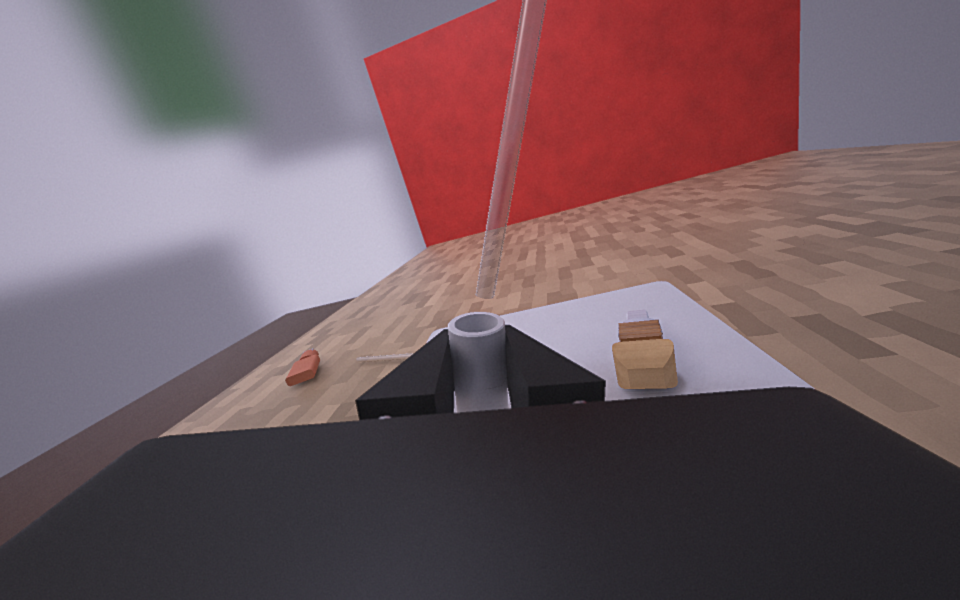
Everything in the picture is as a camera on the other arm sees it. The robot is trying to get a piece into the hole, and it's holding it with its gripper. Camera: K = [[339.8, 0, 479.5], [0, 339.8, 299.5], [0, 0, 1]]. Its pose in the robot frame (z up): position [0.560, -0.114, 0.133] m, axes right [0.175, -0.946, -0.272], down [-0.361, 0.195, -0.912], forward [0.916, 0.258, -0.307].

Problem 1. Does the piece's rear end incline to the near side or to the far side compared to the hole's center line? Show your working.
If it were straight, the piece would be seen about 70° from end-on
It's seen about 73° from end-on
Its rear end leans 73 - 70 = 3° to the far side, so its tip points to the near side
Final answer: far side
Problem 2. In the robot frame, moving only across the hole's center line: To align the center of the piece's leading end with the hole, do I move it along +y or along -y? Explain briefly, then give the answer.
Move right ≈ -3.0 mm, along [0.20, -0.96, -0.21]
Move to the far side ≈ 6.3 mm, along [0.98, 0.20, 0.04]
y: -3.0 × -0.96 + 6.3 × 0.2 = 4.1 mm
Final answer: +y
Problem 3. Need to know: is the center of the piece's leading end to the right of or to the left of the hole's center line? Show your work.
Tip at [484, 296], hole at [476, 322]
Gap along the axis ≈ 10.9 mm
Pushed straight in, it lands at [486, 331]
Its miss has a component of 10.1 px right
Scale that way ≈ 3.34 px/mm
Offset = 10.1 / 3.34 = 3.0 mm
Final answer: right
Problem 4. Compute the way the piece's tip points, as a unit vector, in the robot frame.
[-0.09, 0.41, -0.91]
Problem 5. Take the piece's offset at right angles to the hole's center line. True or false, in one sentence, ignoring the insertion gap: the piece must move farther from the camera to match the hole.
True, it must move farther from the camera.
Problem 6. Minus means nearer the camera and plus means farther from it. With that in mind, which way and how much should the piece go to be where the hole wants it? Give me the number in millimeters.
+6.3 mm
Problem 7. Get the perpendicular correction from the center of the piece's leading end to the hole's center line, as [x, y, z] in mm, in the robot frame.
[5.6, 4.1, 0.9]
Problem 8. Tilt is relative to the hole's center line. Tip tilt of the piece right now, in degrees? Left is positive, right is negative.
+13°
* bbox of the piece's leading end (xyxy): [475, 292, 493, 299]
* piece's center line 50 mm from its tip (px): [518, 95]
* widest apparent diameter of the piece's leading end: 19 px
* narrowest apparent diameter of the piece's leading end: 5 px
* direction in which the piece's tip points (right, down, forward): [-0.16, 0.94, 0.30]
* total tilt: 13 degrees
